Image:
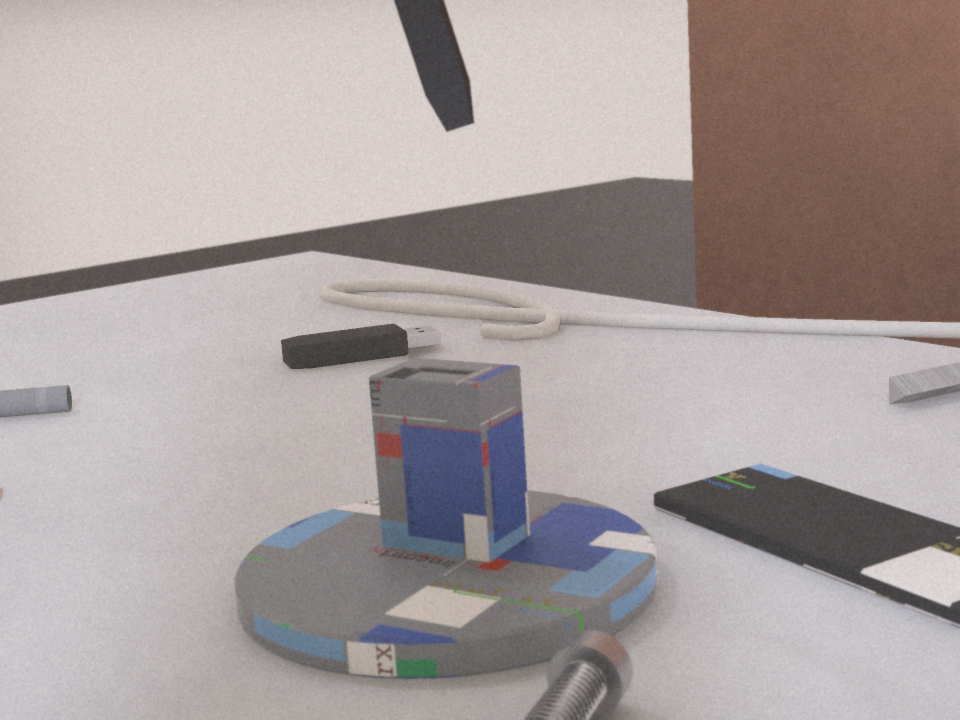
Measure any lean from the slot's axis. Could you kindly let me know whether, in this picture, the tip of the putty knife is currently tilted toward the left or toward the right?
The tip is tilted toward the right.
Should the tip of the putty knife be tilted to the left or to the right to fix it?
The tip should be tilted to the left.
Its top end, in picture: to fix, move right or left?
right
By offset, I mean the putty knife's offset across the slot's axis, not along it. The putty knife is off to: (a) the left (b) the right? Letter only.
b
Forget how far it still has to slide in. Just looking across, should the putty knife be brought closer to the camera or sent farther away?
closer
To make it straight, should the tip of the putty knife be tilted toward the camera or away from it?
The tip should be tilted 3.7° away from the camera.
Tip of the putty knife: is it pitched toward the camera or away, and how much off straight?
Toward, 3.7°
